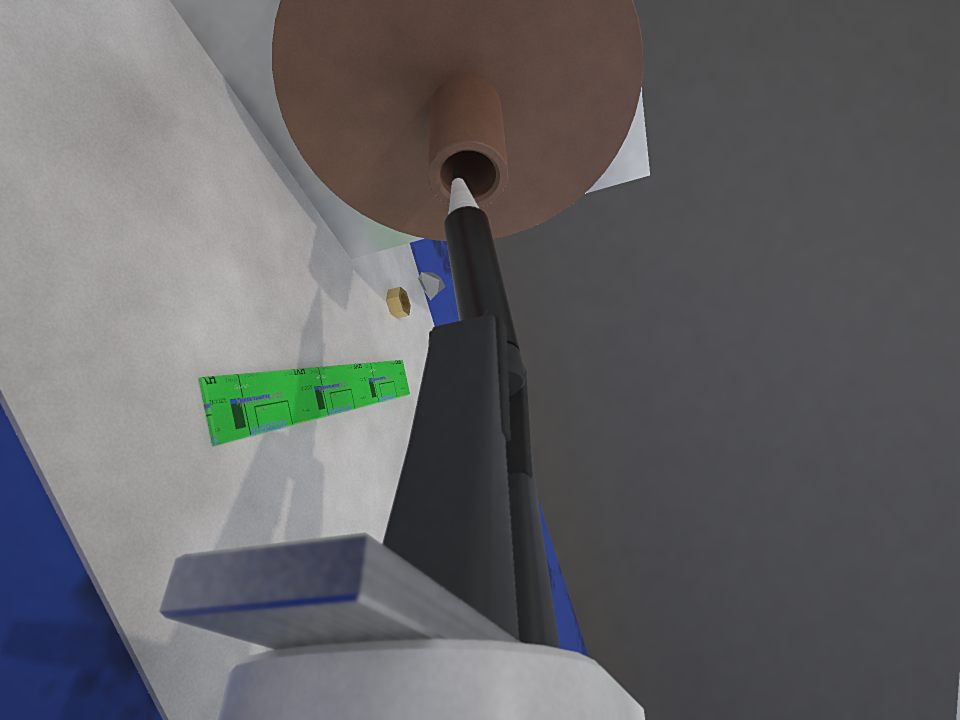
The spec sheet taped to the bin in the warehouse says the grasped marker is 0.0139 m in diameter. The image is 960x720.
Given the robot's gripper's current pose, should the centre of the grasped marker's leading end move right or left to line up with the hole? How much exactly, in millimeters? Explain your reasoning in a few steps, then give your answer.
Leading end at [455, 171], hole at [468, 177]
Gap along the axis ≈ 1.1 mm
Pushed straight in, it lands at [455, 169]
Its miss has a component of 12.4 px left
Scale that way ≈ 2.91 px/mm
Offset = 12.4 / 2.91 = 4.3 mm
Final answer: 4.3 mm right

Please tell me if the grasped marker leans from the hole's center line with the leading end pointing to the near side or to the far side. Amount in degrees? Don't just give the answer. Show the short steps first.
If it were straight, the grasped marker would be seen about 35° from end-on
It's seen about 34° from end-on
Its back end leans 35 - 34 = 1° to the near side, so its leading end points to the far side
Final answer: 1° to the far side

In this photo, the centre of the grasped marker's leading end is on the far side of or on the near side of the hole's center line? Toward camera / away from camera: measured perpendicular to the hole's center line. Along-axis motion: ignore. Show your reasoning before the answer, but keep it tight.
Leading end at [455, 171], hole at [468, 177]
Gap along the axis ≈ 1.1 mm
Pushed straight in, it lands at [455, 169]
Its miss has a component of 8.7 px to the near side
Scale that way ≈ 2.5 px/mm
Offset = 8.7 / 2.5 = 3.5 mm
Final answer: Near side

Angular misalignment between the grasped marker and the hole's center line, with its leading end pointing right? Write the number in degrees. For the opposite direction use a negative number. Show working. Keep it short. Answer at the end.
Leading end at [455, 171]
50 mm back along its center line: [475, 271]
If it were straight, that would be at [456, 275]
The difference has a component of 19.4 px right
At about 3.48 px/mm, that's 19.4 / 3.48 = 5.6 mm
Its back end leans asin(5.6 / 50) = 6° that way, so its leading end points left
Final answer: -6
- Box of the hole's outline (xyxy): [439, 152, 496, 200]
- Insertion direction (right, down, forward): [-0.03, -0.80, 0.60]
